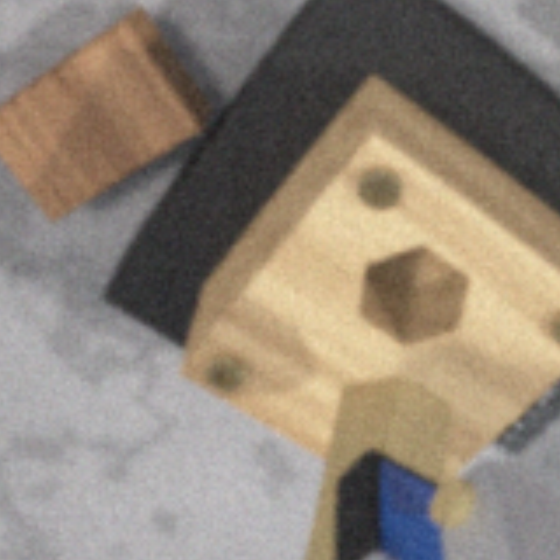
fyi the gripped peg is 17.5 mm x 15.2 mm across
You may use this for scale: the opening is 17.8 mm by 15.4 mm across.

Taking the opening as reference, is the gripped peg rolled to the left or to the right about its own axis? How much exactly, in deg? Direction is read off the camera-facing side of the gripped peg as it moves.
left, 2 degrees
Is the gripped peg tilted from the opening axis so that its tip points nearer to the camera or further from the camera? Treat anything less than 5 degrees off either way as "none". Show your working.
If it were straight, the gripped peg would be seen about 37° from end-on
It's seen about 54° from end-on
Its tail end leans 54 - 37 = 17° further from the camera, so its tip points nearer to the camera
Answer: nearer
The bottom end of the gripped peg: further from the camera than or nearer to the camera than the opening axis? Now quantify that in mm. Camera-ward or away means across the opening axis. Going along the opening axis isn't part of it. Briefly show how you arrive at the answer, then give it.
Tip at [394, 412], opening at [413, 297]
Gap along the axis ≈ 15.2 mm
Pushed straight in, it lands at [392, 352]
Its miss has a component of 53.8 px further from the camera
Scale that way ≈ 5.71 px/mm
Offset = 53.8 / 5.71 = 9.4 mm
Answer: further, 9.4 mm
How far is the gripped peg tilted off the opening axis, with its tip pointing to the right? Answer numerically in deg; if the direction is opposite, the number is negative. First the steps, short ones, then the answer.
Tip at [394, 412]
10 mm back along its center line: [384, 473]
If it were straight, that would be at [396, 459]
The difference has a component of 13.0 px to the left
At about 7.62 px/mm, that's 13.0 / 7.62 = 1.7 mm
Its tail end leans asin(1.7 / 10) = 10° that way, so its tip points to the right
Answer: 10
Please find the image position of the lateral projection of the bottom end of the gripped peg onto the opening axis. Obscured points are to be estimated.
[418, 354]
